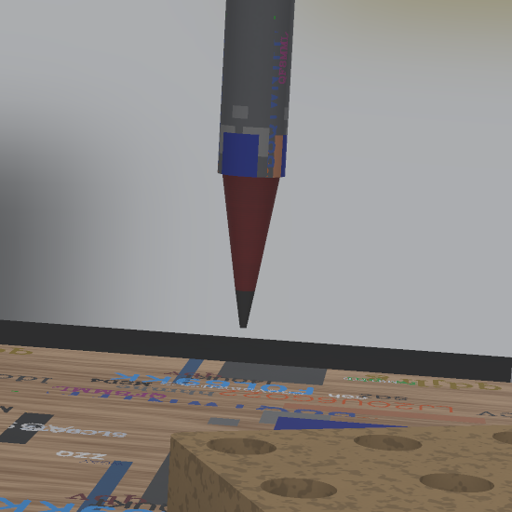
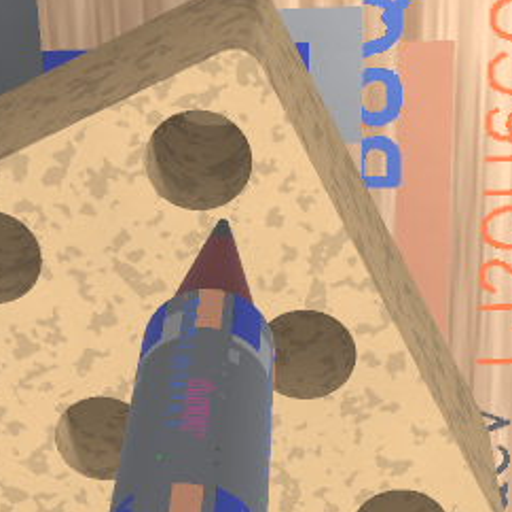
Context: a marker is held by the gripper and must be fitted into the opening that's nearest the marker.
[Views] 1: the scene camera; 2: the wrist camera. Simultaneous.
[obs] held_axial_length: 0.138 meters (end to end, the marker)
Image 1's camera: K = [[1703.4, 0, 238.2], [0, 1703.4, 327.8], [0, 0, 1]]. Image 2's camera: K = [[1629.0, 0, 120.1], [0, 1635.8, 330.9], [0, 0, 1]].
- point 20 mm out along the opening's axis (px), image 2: (190, 210)
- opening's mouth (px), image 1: (241, 446)
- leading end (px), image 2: (223, 223)
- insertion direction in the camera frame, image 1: [-0.06, 0.98, 0.16]
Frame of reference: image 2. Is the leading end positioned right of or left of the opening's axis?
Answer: right
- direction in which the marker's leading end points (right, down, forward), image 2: [0.10, -0.47, 0.88]
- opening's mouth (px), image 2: (198, 160)
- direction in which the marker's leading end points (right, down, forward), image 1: [-0.05, 0.99, 0.16]
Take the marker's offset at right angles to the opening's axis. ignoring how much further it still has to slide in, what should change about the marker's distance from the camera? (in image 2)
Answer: make it farther
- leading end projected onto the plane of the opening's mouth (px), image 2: (231, 149)
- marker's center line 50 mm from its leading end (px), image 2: (203, 393)
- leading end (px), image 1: (243, 327)
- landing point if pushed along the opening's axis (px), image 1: (236, 440)
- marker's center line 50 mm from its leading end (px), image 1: (253, 128)
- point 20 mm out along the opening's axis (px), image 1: (245, 368)
